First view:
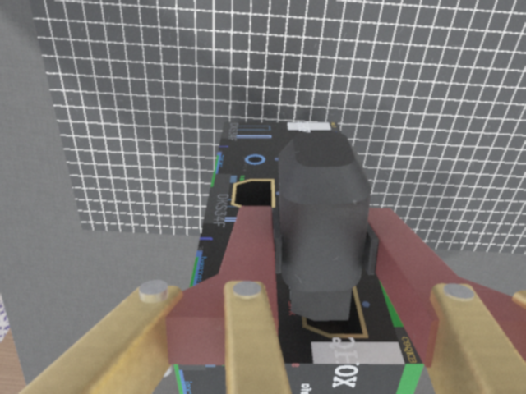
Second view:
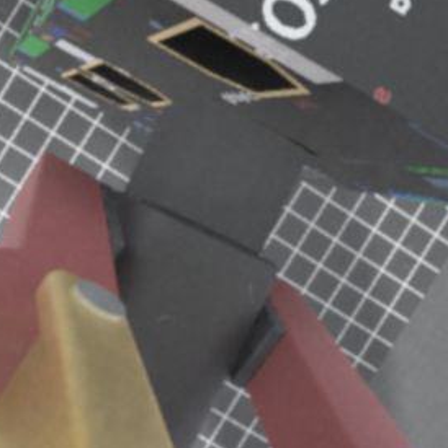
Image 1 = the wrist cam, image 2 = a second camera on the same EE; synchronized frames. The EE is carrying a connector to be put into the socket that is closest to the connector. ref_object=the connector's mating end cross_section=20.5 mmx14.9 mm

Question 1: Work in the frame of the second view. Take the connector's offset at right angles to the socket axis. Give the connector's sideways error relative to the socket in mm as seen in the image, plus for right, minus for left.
+5.0 mm
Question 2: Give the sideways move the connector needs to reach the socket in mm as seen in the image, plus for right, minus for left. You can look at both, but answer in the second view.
-5.0 mm
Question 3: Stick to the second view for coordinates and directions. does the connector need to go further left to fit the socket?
yes
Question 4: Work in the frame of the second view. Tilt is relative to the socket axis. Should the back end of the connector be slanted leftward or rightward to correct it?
It should be slanted leftward.
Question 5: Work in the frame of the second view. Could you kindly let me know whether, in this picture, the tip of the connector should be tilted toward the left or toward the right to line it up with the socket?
The tip should be tilted toward the right.
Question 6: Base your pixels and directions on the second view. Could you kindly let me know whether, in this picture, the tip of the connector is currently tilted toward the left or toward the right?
The tip is tilted toward the left.
